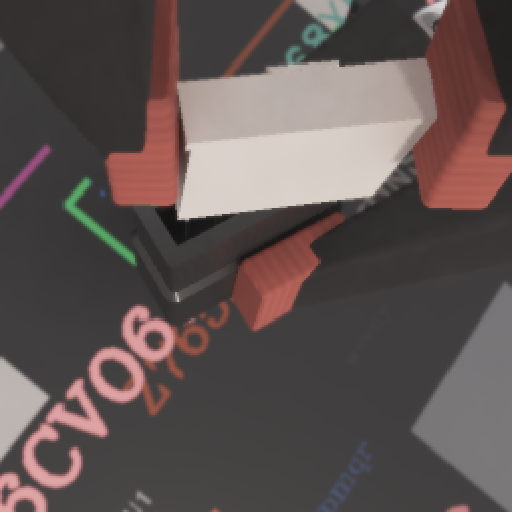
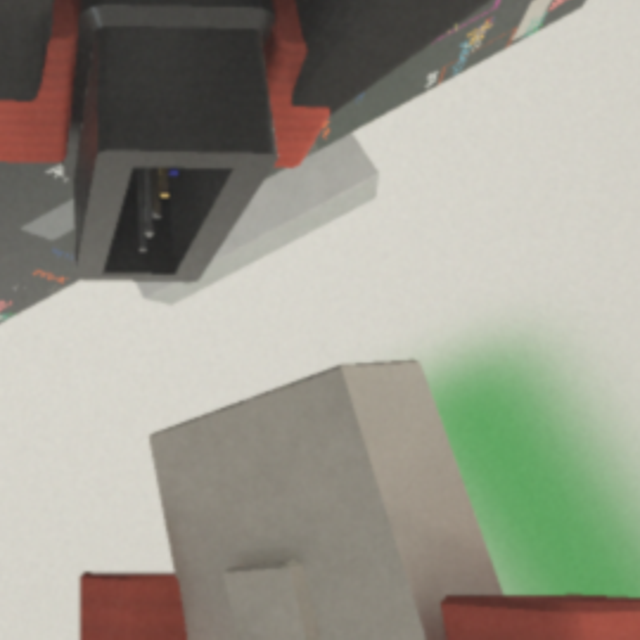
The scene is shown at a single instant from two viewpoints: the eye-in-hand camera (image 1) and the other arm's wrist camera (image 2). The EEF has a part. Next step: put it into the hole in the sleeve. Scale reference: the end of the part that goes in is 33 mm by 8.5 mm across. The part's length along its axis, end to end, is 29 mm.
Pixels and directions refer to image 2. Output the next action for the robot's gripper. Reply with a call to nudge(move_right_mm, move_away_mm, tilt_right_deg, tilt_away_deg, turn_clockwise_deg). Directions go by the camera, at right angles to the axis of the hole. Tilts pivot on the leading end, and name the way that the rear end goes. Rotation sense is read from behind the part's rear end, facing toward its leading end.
nudge(-9.3, -3.1, -9, -1, -21)
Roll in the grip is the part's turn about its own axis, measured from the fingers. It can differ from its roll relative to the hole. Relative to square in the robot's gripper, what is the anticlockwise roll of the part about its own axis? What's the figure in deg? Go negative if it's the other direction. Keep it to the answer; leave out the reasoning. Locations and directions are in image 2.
10
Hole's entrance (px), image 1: [240, 187]
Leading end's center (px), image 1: [271, 184]
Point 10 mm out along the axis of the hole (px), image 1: [243, 160]
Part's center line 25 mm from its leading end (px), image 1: [304, 115]
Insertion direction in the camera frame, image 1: [0.01, 0.55, 0.83]
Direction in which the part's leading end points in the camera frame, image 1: [-0.07, 0.44, 0.89]
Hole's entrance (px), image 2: [157, 229]
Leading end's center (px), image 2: [264, 401]
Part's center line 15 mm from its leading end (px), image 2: [310, 578]
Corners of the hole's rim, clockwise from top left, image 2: [132, 166], [233, 168], [175, 274], [102, 273]
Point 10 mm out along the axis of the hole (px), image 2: [162, 324]
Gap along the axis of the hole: 17.0 mm
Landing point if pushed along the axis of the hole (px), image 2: [245, 234]
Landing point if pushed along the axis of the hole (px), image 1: [263, 228]
